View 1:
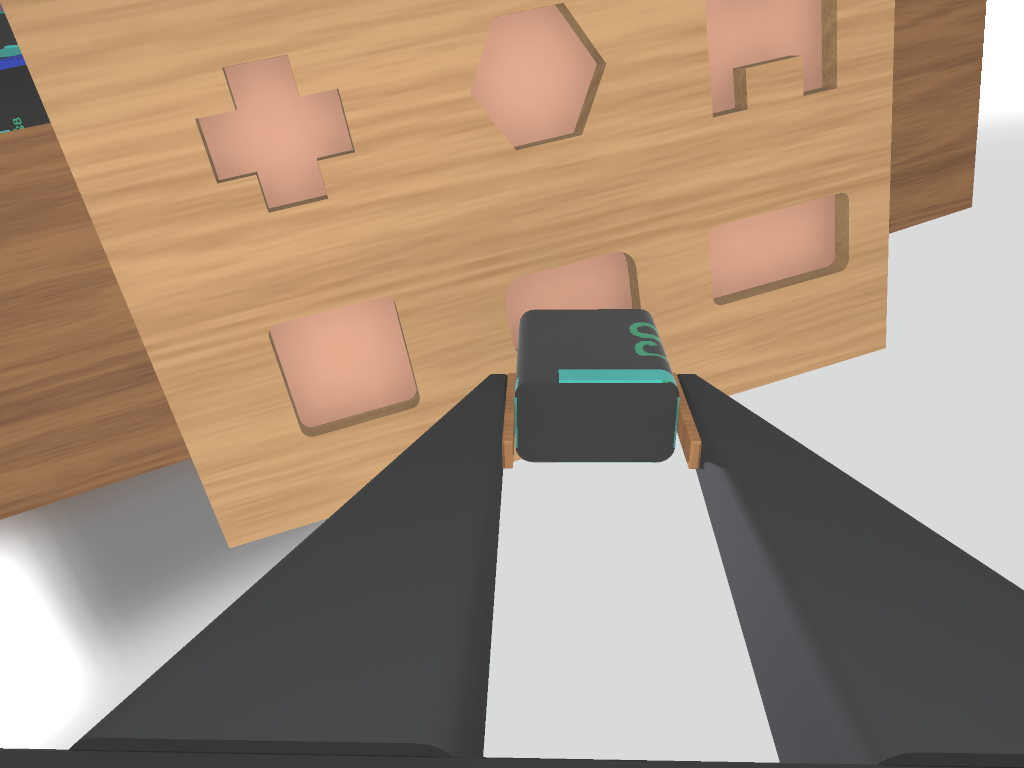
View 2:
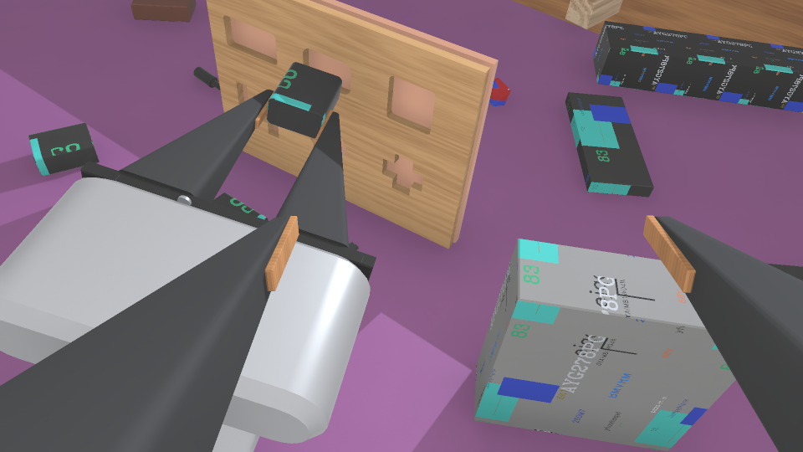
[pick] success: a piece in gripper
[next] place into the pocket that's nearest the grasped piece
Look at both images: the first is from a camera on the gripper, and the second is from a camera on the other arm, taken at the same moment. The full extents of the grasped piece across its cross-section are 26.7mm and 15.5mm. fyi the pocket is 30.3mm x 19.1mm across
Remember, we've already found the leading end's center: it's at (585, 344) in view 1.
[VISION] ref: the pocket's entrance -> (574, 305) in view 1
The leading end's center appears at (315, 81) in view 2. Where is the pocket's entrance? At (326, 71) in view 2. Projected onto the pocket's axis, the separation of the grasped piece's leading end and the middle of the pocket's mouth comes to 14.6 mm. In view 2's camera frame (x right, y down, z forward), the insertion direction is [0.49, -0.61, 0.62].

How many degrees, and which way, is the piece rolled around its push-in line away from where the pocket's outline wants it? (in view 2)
9° clockwise.
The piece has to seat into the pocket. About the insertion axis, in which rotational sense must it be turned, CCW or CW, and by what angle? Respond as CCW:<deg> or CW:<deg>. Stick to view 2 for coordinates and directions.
CCW:9
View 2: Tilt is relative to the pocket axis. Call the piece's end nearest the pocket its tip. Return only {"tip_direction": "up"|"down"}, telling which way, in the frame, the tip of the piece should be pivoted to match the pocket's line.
{"tip_direction": "down"}
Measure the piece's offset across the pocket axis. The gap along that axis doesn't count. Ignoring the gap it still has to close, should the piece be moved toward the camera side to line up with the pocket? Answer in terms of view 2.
No
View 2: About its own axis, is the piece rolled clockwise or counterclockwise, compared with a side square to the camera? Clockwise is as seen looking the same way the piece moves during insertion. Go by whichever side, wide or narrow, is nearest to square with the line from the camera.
counterclockwise
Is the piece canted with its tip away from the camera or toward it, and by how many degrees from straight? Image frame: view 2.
Tip away from the camera, 12°
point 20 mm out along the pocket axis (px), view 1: (609, 334)
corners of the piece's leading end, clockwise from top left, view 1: (519, 309), (654, 308), (649, 379), (520, 379)
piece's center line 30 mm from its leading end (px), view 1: (594, 414)
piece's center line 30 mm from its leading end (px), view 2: (296, 115)
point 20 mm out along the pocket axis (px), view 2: (304, 89)
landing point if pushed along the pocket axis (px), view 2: (332, 68)
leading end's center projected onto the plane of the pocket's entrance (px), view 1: (562, 323)
